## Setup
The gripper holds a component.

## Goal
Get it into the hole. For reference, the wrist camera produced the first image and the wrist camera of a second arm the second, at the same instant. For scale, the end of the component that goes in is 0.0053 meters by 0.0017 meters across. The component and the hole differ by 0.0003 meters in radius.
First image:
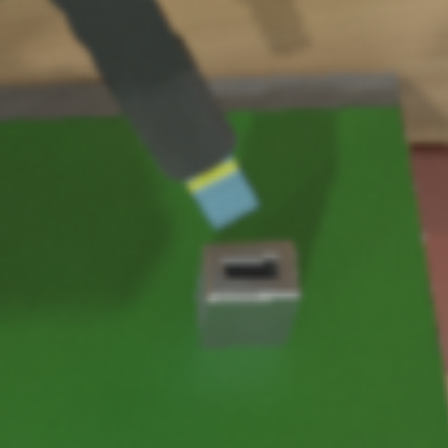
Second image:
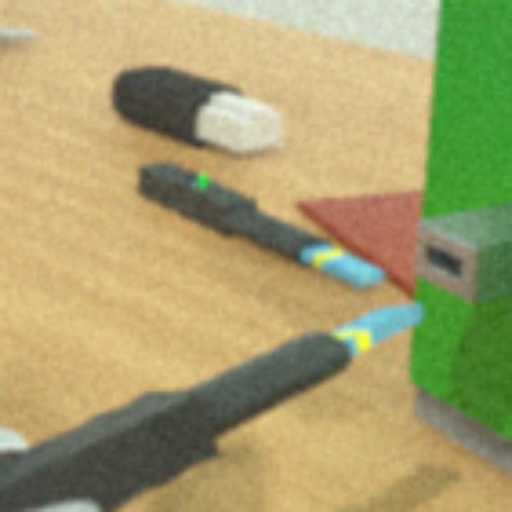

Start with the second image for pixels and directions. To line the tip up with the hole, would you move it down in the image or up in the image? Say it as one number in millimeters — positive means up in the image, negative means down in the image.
4.5
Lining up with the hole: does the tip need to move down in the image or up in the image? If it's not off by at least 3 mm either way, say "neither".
Up
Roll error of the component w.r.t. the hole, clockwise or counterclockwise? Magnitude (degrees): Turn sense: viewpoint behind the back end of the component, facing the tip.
Counterclockwise, 20°
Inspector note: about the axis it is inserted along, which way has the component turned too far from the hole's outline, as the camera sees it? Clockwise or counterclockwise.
counterclockwise
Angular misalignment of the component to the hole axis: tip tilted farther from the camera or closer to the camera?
Farther
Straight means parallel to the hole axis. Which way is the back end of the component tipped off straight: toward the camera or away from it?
The back end is tipped toward the camera.
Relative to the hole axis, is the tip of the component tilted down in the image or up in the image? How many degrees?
Up, 8°
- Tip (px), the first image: (234, 210)
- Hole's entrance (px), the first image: (251, 269)
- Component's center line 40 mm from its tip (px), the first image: (132, 42)
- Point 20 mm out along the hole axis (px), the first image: (265, 196)
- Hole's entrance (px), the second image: (442, 261)
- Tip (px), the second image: (403, 312)
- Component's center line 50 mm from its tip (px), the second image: (77, 475)
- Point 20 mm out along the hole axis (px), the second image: (299, 292)
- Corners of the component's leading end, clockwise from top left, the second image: (382, 306), (421, 303), (425, 318), (386, 321)
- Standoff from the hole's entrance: 7.0 mm
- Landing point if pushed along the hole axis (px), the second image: (451, 301)
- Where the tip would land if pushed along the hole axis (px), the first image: (230, 235)
